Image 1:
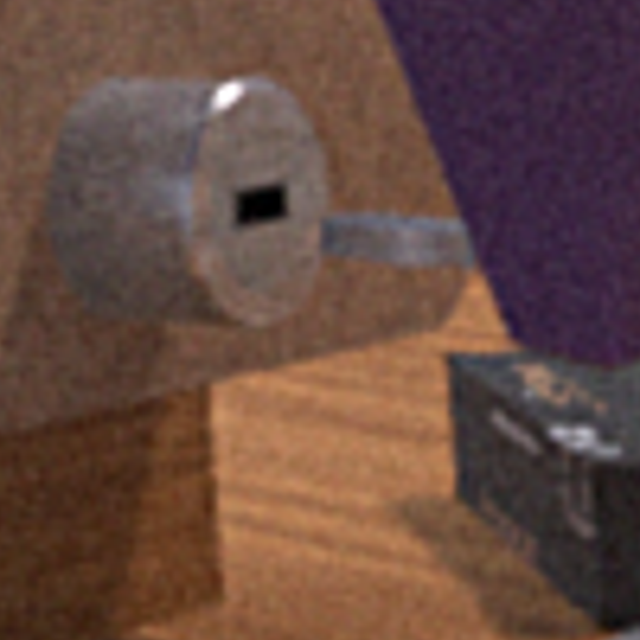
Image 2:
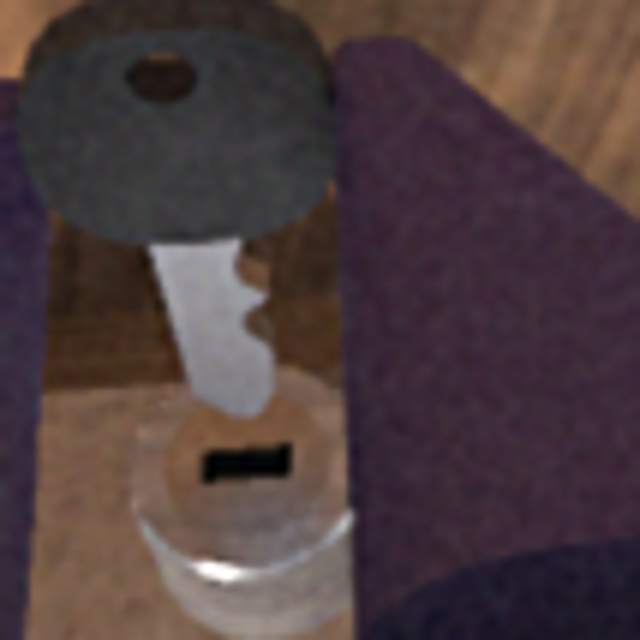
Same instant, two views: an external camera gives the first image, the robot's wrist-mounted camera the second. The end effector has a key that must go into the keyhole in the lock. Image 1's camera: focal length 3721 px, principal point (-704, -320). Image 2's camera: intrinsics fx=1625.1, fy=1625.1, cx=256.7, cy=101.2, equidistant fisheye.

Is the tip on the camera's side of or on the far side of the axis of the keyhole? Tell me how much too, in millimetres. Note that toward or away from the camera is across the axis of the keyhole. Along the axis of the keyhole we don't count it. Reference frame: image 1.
0.6 mm to the camera's side

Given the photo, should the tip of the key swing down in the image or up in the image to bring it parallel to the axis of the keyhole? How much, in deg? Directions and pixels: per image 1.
2° down

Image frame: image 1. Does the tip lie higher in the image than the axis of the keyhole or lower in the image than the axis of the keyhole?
Lower

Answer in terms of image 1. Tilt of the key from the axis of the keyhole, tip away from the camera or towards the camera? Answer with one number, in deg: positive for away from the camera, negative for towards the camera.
0
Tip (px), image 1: (328, 233)
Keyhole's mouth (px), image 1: (260, 205)
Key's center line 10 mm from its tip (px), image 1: (450, 245)
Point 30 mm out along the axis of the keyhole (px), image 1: (635, 221)
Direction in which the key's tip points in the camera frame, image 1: [-0.65, 0.03, 0.76]
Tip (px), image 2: (246, 400)
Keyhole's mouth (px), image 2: (247, 463)
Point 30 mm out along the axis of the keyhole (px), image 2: (176, 225)
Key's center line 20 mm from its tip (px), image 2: (204, 227)
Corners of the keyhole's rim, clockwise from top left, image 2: (200, 451), (293, 443), (294, 476), (200, 484)
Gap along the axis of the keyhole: 6.3 mm
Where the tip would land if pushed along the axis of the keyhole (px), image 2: (258, 442)
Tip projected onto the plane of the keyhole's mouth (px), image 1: (255, 230)

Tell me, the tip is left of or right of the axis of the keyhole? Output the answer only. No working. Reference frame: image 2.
Right
